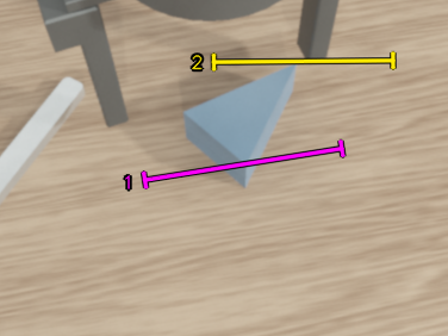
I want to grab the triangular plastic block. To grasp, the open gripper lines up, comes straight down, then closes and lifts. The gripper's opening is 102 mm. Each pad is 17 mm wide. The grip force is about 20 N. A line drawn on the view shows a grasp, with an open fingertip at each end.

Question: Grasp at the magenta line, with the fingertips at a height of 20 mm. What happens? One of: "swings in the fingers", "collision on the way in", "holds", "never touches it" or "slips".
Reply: slips
